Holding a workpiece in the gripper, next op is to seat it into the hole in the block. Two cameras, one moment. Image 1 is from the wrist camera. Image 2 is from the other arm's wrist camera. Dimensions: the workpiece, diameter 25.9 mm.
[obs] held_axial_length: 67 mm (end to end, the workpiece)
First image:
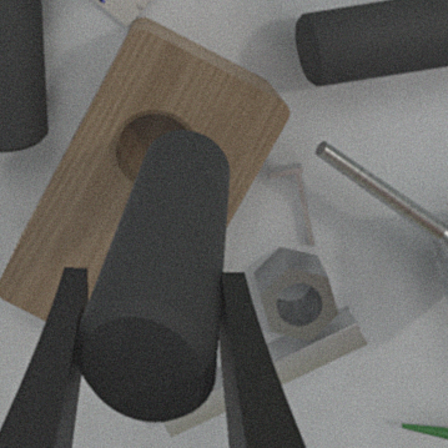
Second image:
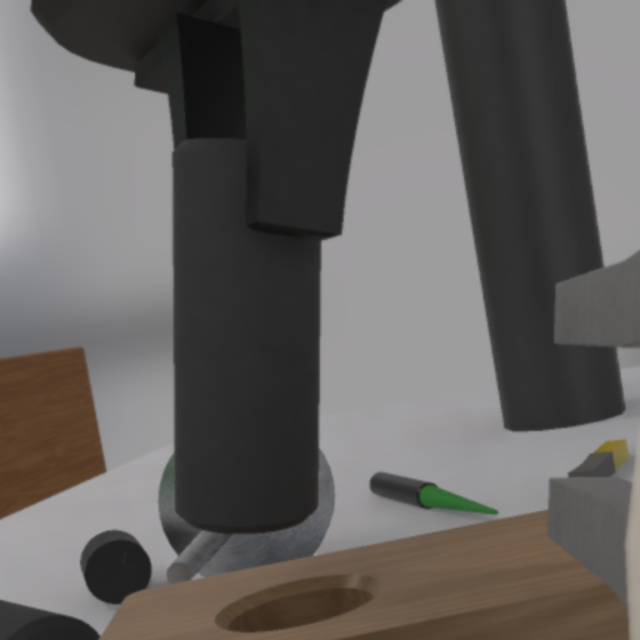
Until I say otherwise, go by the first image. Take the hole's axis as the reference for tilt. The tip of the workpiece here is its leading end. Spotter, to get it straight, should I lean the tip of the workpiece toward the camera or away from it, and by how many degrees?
Away from the camera, 6°
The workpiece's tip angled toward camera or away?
toward
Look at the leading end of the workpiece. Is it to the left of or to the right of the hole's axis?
right
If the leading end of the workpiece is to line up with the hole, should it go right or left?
left
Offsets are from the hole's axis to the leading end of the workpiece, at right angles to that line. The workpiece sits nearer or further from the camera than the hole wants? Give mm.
Nearer, 2.3 mm.
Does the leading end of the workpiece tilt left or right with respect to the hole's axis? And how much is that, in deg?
right, 10°
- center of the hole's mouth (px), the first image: [154, 154]
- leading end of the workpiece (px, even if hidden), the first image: [186, 166]
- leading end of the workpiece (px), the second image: [247, 516]
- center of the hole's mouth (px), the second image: [299, 601]
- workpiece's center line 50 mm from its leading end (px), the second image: [248, 243]
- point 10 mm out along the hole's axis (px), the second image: [290, 547]
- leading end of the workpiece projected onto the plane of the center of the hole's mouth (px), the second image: [262, 598]
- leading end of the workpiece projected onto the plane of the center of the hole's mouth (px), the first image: [184, 146]
